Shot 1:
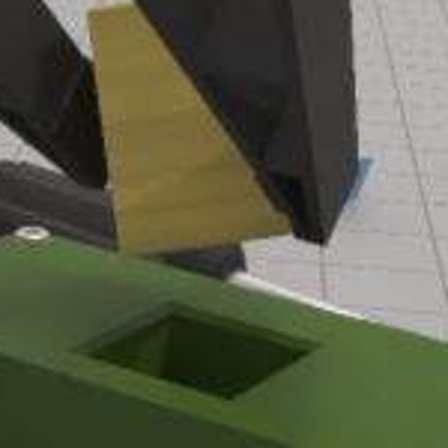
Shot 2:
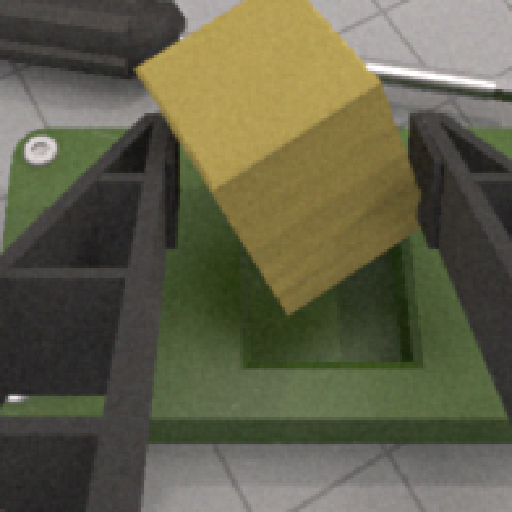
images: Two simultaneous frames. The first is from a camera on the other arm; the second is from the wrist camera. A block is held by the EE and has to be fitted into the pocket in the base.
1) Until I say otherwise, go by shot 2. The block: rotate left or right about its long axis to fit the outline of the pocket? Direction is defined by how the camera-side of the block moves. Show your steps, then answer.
Across its bottom, its midline runs from [254, 253] to [381, 170]
Matched to the pocket, that would run from [245, 222] to [393, 199]
So it's rolled about 28° right
Answer: Left
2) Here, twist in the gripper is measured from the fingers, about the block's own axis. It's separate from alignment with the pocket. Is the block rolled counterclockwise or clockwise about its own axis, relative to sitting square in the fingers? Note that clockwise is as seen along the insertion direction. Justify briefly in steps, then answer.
Across its bottom, its midline runs from [254, 253] to [381, 170]
Square in the fingers, that would run from [246, 224] to [393, 198]
So it's rolled about 27° counterclockwise
Answer: Counterclockwise
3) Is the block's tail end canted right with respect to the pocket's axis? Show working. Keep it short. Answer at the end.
Bottom at [318, 211]
30 mm back along its center line: [266, 107]
If it were straight, that would be at [335, 126]
The difference has a component of 72.3 px left
At about 6.98 px/mm, that's 72.3 / 6.98 = 10.4 mm
Its tail end leans asin(10.4 / 30) = 20° that way, so its bottom points right
Answer: No
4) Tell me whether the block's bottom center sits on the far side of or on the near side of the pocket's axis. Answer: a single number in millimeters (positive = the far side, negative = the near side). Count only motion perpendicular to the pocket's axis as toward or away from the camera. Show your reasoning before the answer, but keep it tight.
Shot 2: bottom at [318, 211], pocket at [328, 280]
Shot 1: bottom at [211, 243], pocket at [198, 347]
Let g be the gap along the axis, d the offset away from shot 2's camera, and s the offset to the right in shot 2
s ≈ -4.3 mm
In shot 2 it looks 10.4 mm out along the axis: 0.35 g + 0.94 d + 0.03 s = 10.4
In shot 1 it looks 16.9 mm out along the axis: 0.93 g + 0.26 d - 0.27 s = 16.9
Solving: g = 15.4 mm, d = 5.5 mm
Answer: 5.5
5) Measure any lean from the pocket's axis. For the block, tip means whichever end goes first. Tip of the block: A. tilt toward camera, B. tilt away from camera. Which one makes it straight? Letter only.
B
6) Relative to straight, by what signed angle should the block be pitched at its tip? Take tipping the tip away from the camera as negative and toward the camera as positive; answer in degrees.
-3°
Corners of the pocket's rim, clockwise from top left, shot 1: [79, 350], [173, 305], [313, 344], [226, 395]
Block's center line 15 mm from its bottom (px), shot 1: [199, 151]
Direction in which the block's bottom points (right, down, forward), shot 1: [0.14, 0.98, 0.14]
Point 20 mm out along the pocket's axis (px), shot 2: [339, 237]
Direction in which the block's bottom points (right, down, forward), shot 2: [0.32, 0.62, 0.71]
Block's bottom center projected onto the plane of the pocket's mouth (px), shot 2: [311, 246]
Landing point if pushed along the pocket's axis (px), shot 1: [205, 332]
